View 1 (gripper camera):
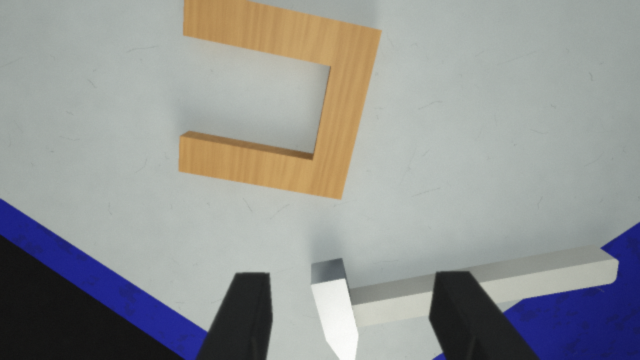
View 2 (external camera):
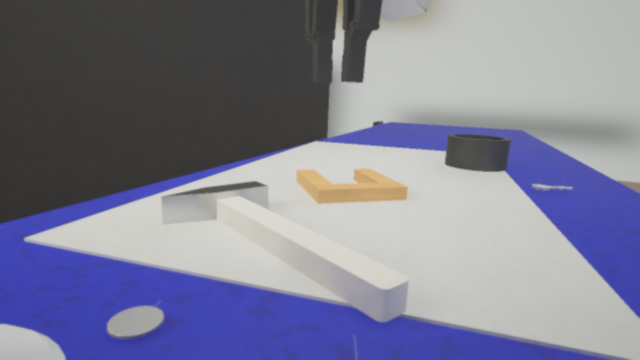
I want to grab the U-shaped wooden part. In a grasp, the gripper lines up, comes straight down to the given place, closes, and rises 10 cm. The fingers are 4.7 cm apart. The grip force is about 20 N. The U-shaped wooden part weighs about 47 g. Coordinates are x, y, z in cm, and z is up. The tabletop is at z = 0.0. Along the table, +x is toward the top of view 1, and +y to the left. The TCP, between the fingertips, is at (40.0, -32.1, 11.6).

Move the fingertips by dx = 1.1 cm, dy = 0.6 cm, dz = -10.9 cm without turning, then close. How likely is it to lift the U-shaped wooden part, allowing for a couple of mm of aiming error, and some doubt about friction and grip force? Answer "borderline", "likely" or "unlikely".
unlikely

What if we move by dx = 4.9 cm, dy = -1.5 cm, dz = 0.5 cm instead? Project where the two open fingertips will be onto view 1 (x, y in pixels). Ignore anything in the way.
(324, 134) and (534, 134)

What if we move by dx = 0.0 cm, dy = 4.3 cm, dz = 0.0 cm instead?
(125, 297) and (286, 296)
